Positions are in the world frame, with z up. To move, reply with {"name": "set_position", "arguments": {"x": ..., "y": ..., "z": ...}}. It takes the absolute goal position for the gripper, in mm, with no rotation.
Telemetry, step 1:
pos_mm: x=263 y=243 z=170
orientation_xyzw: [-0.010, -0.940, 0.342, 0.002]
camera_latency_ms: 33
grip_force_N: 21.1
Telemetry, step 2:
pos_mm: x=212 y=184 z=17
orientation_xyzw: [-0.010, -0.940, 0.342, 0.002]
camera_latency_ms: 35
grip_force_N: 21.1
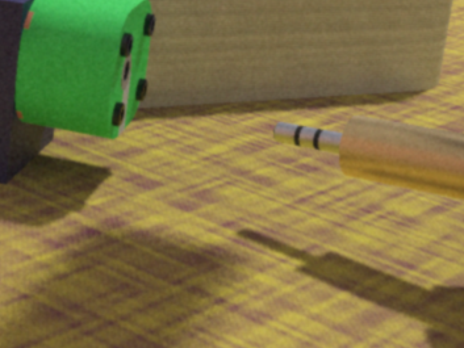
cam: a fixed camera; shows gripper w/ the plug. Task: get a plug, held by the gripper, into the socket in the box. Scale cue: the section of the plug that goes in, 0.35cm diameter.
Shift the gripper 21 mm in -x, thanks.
{"name": "set_position", "arguments": {"x": 191, "y": 184, "z": 17}}
